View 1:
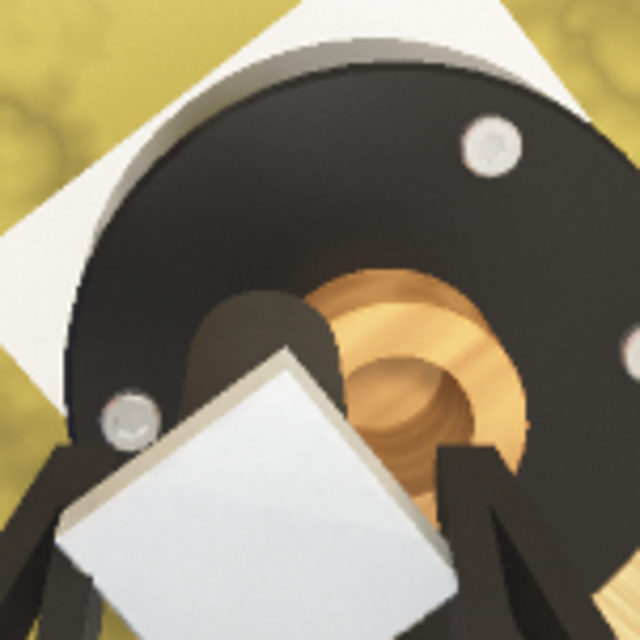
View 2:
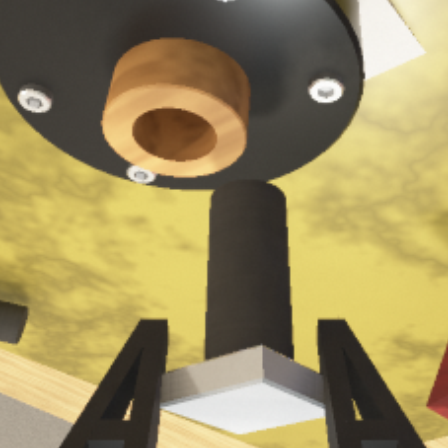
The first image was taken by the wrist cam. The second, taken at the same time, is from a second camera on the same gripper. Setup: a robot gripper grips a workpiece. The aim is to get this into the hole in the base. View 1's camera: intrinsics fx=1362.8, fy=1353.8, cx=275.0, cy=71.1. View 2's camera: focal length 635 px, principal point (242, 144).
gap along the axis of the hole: 7 mm
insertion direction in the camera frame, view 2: [0.06, -0.79, 0.62]
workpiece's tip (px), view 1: (264, 362)
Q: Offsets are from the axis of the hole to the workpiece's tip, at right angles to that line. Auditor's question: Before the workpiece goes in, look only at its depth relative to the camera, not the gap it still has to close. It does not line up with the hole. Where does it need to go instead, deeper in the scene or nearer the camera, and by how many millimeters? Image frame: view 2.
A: Nearer the camera, 9 mm
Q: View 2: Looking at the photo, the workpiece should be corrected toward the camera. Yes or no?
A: Yes
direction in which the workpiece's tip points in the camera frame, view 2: [0.00, -0.78, 0.62]
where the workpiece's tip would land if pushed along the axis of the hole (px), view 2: (249, 171)
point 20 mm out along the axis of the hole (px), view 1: (430, 518)
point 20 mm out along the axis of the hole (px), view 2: (160, 226)
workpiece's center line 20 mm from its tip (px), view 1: (262, 449)
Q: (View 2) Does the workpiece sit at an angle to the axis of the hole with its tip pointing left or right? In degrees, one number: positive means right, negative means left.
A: -3
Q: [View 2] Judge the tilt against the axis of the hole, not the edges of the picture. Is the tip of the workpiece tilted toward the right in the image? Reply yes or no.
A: no
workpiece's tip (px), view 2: (248, 201)
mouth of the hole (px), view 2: (174, 136)
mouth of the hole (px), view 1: (398, 428)
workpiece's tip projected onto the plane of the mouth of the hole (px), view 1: (261, 337)
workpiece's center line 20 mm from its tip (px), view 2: (248, 296)
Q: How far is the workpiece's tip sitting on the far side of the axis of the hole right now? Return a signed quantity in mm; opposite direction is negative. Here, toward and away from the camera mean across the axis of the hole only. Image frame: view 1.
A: -14
